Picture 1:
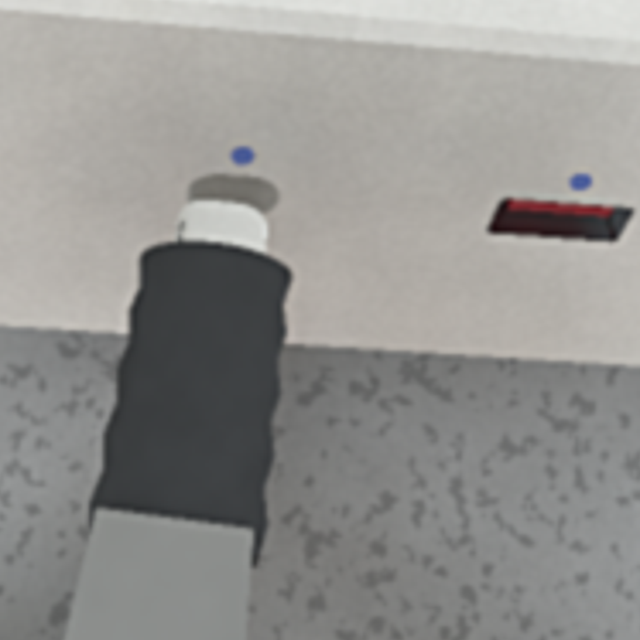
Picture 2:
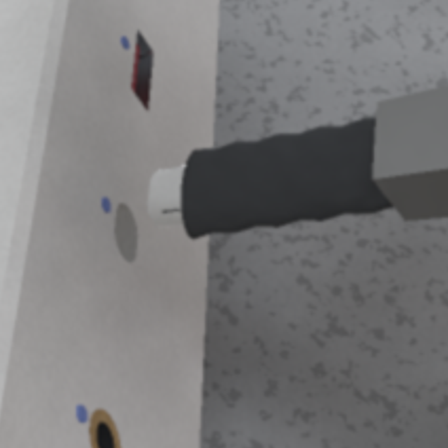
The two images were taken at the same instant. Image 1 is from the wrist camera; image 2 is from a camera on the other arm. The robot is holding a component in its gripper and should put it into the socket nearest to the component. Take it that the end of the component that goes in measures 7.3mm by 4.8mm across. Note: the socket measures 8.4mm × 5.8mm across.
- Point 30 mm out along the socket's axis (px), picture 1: (246, 506)
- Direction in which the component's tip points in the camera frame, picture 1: [0.13, -0.68, 0.72]
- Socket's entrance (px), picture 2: (126, 232)
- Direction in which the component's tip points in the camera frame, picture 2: [-0.78, 0.22, 0.59]
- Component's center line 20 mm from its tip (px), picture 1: (191, 430)
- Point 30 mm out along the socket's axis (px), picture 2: (351, 173)
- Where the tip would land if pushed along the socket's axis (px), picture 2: (101, 215)
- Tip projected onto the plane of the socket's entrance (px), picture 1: (220, 148)
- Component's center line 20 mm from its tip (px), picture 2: (311, 174)
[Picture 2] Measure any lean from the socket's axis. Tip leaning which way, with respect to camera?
Away from the camera.
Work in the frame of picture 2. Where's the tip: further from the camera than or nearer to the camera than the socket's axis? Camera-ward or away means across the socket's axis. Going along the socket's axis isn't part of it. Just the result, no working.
Nearer
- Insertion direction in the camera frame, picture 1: [-0.02, -0.71, 0.70]
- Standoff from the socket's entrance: 8.0 mm
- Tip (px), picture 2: (158, 199)
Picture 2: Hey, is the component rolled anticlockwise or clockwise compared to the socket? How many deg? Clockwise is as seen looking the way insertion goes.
6° anticlockwise
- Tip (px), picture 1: (222, 220)
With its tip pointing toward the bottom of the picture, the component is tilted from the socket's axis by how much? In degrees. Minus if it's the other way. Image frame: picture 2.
-5
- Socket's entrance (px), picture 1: (232, 196)
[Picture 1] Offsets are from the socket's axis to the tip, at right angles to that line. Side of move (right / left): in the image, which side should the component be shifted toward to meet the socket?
Right
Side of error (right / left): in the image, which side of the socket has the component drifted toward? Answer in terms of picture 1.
Left
